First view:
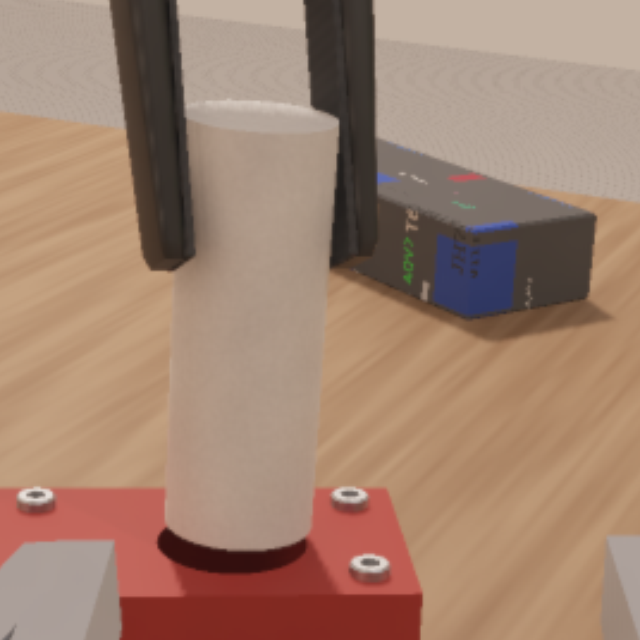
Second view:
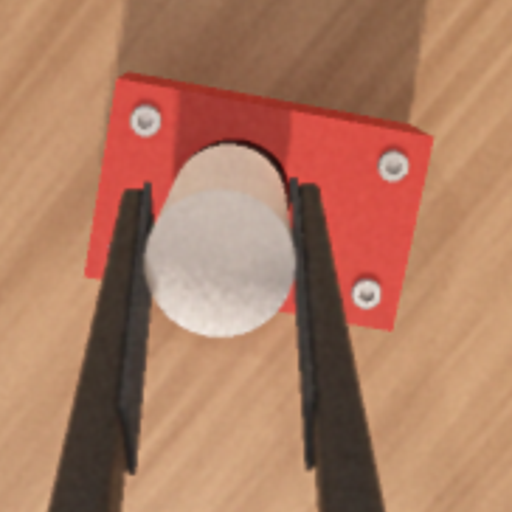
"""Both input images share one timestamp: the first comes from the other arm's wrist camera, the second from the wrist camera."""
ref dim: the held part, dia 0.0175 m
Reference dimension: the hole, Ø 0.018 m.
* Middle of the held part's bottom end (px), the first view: [238, 520]
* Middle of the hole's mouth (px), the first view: [232, 542]
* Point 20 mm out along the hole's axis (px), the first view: [235, 383]
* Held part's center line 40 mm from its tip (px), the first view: [255, 185]
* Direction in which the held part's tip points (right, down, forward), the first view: [-0.08, 0.90, 0.42]
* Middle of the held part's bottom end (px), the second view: [228, 201]
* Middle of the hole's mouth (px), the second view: [233, 196]
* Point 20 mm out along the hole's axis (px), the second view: [235, 216]
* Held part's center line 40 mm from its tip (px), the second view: [221, 251]
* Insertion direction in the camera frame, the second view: [-0.01, -0.18, 0.98]
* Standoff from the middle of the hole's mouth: 2.5 mm
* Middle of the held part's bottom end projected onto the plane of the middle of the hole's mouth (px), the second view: [228, 199]
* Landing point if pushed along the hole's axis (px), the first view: [238, 540]

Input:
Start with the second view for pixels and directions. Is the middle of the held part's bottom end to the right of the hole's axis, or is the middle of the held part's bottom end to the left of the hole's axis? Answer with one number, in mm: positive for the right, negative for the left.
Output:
-0.8

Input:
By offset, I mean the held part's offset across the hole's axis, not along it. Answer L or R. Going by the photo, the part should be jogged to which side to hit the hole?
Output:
R

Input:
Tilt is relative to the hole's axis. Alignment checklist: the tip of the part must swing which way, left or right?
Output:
left

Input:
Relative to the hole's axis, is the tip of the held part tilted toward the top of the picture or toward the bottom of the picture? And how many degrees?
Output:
0°

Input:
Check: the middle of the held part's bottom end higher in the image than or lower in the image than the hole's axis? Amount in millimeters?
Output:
Lower, 0.5 mm
